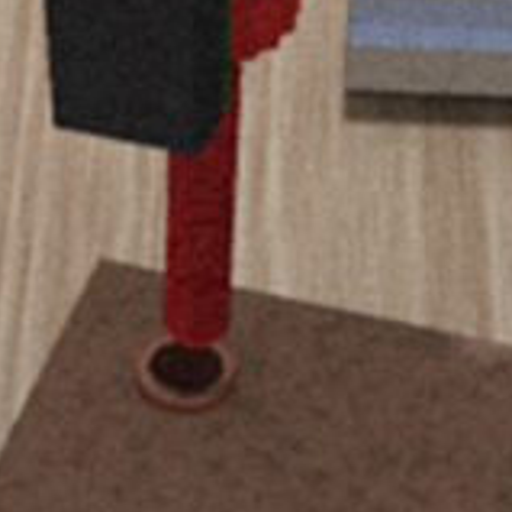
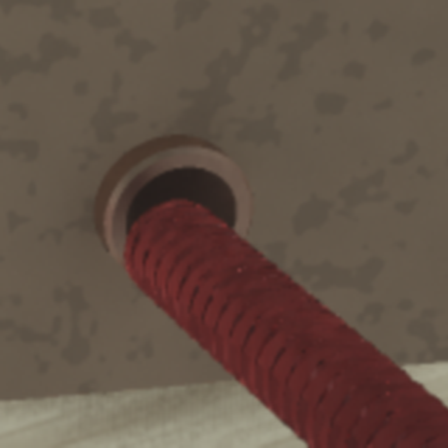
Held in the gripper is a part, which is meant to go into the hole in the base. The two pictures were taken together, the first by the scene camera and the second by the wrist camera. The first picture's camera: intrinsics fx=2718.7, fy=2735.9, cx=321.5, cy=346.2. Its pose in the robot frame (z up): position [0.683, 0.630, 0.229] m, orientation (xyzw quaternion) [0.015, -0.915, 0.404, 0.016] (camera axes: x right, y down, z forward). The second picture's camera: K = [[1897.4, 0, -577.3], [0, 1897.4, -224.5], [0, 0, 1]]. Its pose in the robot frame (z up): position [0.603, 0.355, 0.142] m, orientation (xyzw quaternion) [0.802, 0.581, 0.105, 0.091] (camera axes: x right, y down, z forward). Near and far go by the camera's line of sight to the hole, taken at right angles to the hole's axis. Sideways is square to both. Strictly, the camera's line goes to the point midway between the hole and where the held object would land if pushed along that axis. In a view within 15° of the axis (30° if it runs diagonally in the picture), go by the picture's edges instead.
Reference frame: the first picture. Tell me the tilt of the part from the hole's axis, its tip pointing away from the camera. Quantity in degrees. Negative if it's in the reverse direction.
5.3
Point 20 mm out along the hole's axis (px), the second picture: [313, 364]
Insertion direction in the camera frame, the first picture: [-0.04, 0.74, 0.67]
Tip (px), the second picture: [169, 245]
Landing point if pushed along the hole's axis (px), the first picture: [196, 350]

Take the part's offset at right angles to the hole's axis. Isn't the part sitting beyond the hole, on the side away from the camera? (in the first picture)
Yes

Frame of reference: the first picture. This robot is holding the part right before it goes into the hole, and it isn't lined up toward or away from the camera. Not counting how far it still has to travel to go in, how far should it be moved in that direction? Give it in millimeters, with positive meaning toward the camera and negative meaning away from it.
+3 mm
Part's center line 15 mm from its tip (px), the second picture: [285, 347]
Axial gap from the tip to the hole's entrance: 4 mm
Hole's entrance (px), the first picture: [186, 365]
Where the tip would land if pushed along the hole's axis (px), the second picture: [145, 218]
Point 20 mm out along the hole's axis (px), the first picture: [188, 233]

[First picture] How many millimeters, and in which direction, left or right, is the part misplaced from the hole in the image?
1 mm, right
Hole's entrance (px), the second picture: [181, 218]
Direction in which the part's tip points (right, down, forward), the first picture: [-0.06, 0.67, 0.74]

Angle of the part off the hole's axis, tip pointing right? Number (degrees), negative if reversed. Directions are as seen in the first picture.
-0.9

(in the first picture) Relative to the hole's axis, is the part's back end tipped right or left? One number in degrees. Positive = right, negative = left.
0.9
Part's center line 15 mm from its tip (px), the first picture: [199, 232]
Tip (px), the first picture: [196, 323]

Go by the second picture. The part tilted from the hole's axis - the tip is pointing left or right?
Left

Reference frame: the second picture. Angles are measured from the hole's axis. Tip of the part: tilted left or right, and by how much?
Left by 5.3°
